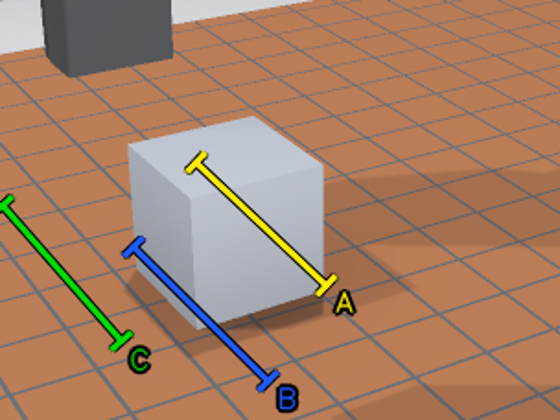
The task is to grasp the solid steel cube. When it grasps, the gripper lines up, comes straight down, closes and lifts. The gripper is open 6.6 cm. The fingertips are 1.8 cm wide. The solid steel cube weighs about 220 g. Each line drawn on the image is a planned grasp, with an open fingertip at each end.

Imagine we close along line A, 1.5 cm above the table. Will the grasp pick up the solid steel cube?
Yes.
